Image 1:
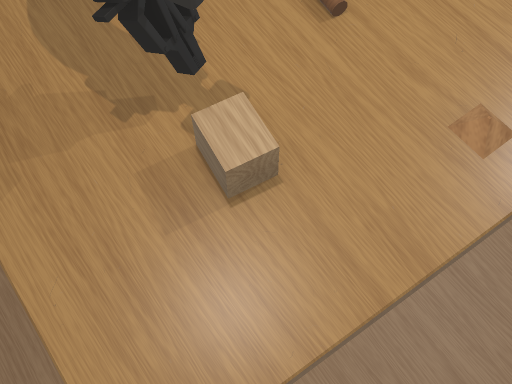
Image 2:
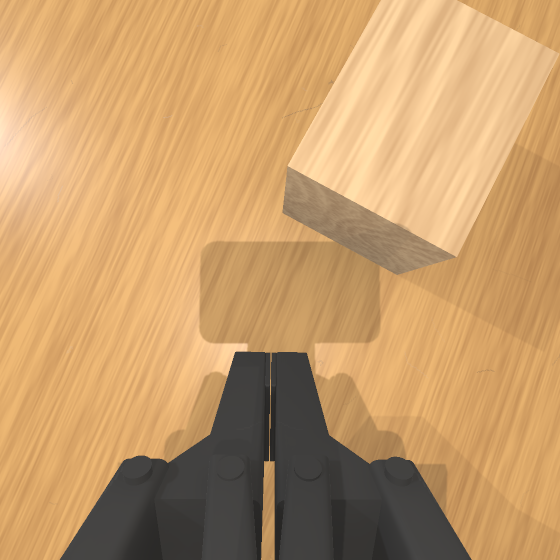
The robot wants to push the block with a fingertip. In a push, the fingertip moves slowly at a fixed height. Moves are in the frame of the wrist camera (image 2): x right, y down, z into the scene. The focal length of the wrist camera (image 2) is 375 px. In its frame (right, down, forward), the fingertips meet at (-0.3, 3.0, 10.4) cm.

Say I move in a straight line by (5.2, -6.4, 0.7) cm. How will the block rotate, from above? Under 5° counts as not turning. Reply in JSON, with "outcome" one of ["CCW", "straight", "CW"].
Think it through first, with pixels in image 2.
The push goes from (270, 388) to (448, 164).
In image 2, it goes mostly up.
The center of mass is at (397, 146). Projected to the push's height, it's at (412, 126).
The push's line passes right of the center of mass.
Pushing up, right of the center of mass, turns it counterclockwise.
Answer: {"outcome": "CCW"}
